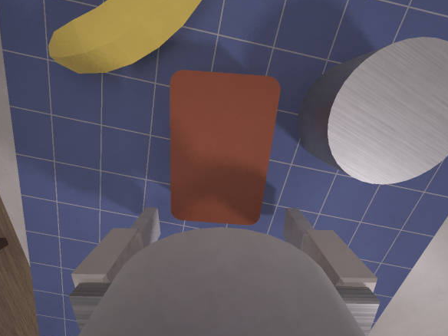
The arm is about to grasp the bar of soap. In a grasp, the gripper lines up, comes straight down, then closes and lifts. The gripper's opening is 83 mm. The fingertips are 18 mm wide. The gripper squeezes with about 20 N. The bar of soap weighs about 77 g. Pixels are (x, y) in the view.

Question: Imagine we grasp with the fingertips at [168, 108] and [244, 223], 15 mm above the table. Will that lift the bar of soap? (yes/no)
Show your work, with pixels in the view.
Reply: Way in: a finger hits the bar of soap at [170, 102].
Answer: no
